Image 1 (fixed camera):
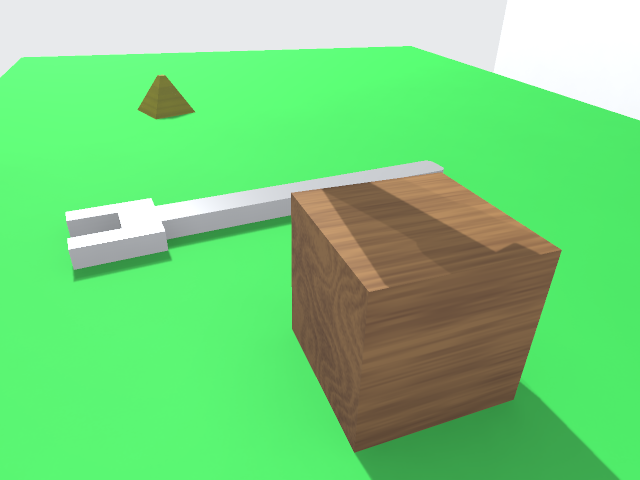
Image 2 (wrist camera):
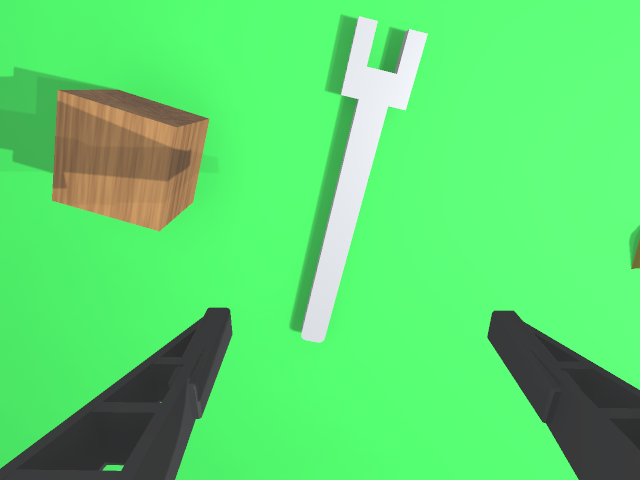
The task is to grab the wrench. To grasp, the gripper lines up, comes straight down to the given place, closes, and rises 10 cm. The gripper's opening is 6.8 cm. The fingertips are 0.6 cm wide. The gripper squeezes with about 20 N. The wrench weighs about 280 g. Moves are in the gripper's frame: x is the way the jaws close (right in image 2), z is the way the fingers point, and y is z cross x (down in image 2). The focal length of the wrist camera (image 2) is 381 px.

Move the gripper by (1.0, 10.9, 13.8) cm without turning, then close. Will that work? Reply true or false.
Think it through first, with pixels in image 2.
Open fingertips: (302, 341) and (398, 342)
Their height above the table: 0.6 cm
Way in: clear.
The fingers overlap it by 0.4 cm from their tips.
They only catch its edge, so the first finger pushes it aside.
Answer: false
